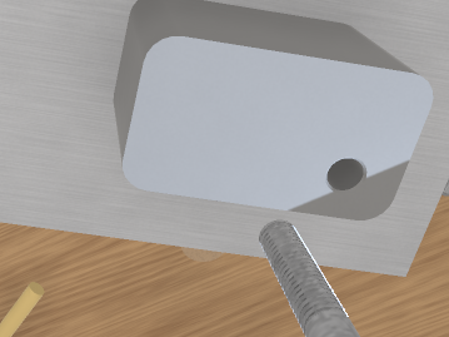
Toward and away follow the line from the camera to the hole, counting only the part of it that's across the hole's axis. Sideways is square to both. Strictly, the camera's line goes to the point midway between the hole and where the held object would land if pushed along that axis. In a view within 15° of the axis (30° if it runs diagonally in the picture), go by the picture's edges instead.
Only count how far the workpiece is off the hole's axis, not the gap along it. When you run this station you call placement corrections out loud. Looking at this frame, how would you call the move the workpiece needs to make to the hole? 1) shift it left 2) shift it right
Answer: 2
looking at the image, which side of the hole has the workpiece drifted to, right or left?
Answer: left
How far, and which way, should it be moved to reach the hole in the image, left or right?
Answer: 20 mm right
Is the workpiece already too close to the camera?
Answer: Yes
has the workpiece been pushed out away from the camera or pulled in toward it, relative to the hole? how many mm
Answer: pulled in toward the camera, 16 mm
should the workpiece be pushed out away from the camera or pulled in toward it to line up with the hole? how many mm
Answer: pushed out away from the camera, 16 mm
